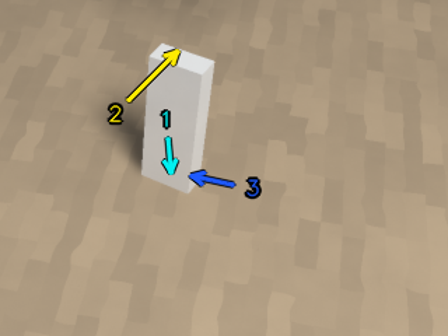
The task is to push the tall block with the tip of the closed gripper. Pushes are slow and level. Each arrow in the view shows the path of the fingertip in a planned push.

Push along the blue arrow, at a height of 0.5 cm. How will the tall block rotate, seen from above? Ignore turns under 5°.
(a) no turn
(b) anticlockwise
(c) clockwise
a
